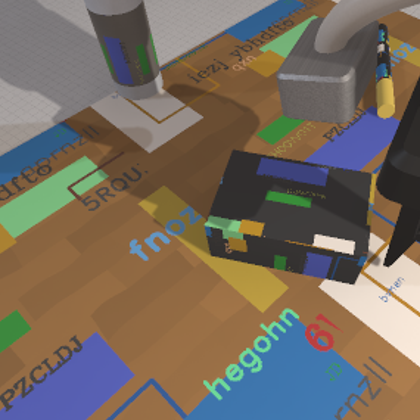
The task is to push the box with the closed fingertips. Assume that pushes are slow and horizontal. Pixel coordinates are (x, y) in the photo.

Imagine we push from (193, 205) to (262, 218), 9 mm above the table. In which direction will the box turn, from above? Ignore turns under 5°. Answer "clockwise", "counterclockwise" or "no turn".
no turn
